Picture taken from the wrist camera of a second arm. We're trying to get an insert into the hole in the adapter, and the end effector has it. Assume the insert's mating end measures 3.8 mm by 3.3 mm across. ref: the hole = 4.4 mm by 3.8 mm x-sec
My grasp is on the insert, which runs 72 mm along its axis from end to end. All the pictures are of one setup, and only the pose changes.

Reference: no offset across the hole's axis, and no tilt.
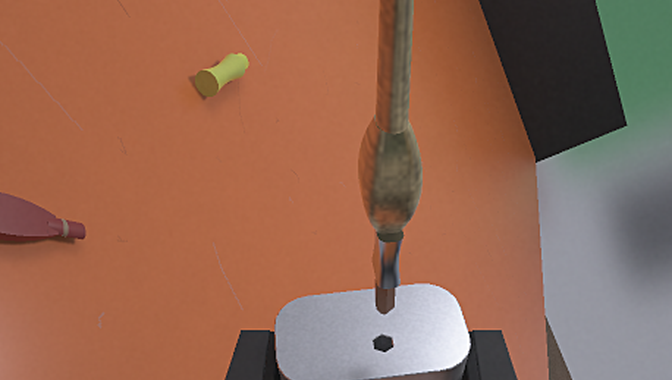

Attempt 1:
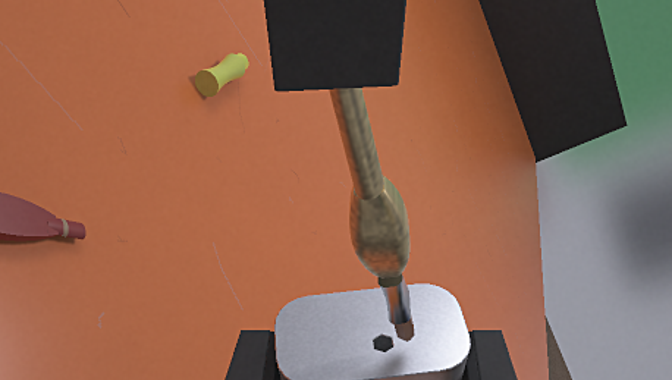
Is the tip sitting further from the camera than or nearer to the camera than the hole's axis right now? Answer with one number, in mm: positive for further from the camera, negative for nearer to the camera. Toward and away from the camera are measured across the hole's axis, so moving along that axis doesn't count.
-0.8
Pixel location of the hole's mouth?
[383, 342]

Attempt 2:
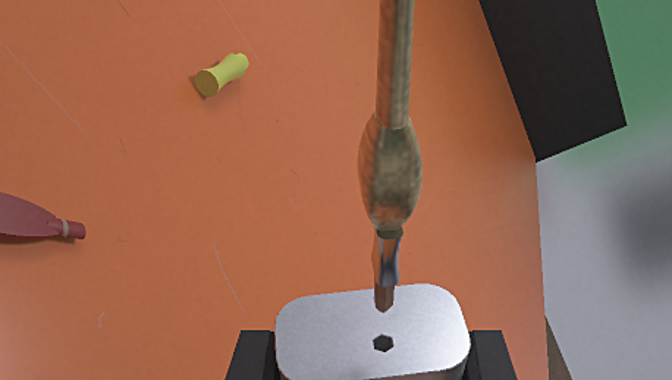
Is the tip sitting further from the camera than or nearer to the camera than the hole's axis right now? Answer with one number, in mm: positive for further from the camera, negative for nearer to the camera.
0.0
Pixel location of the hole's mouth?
[383, 342]

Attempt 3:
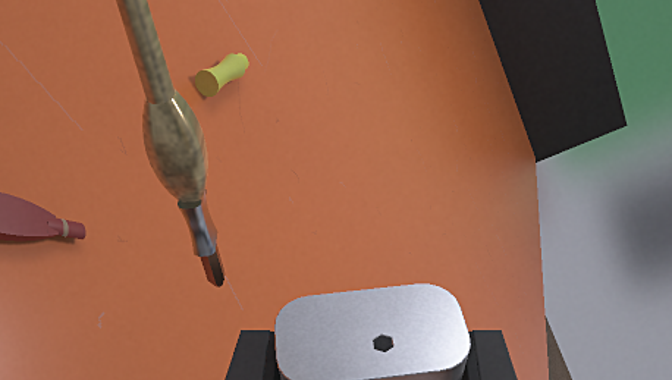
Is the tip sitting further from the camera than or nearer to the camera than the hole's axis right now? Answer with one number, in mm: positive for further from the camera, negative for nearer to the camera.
16.6
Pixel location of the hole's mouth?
[383, 342]

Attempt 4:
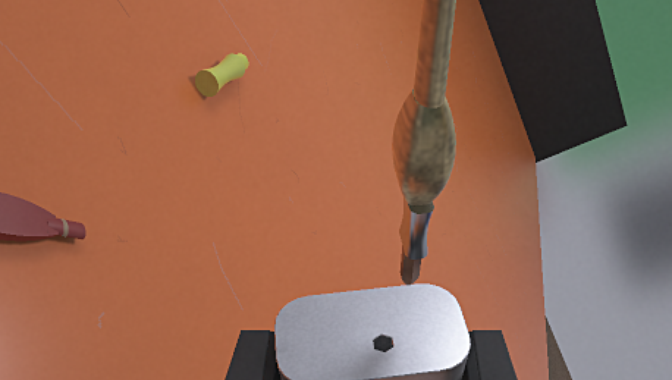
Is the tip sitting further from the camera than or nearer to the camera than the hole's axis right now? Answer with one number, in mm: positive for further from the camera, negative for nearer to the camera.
7.6
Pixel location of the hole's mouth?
[383, 342]
